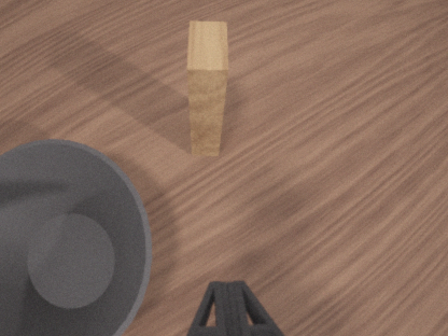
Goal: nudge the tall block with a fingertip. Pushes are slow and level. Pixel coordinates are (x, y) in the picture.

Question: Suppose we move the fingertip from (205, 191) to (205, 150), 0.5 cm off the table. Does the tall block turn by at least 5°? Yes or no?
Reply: No
